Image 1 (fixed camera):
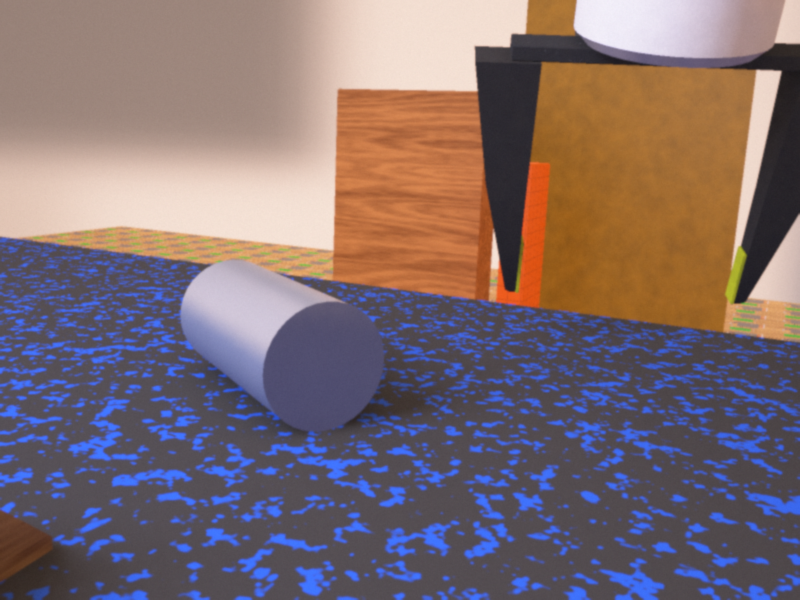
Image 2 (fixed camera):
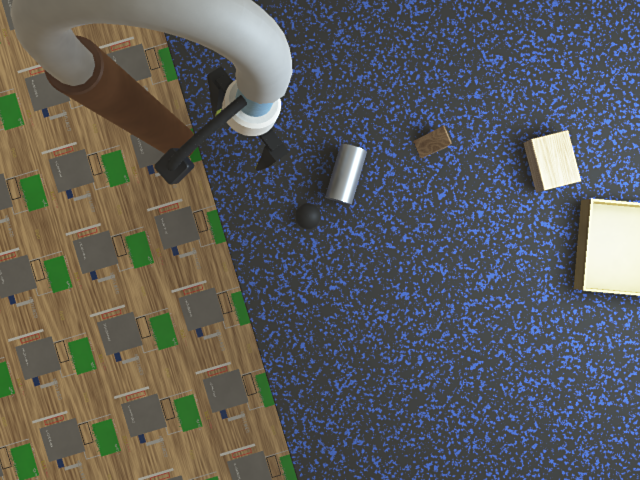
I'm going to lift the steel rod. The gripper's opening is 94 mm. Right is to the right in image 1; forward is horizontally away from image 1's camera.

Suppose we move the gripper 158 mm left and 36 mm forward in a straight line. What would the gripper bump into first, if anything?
Nothing
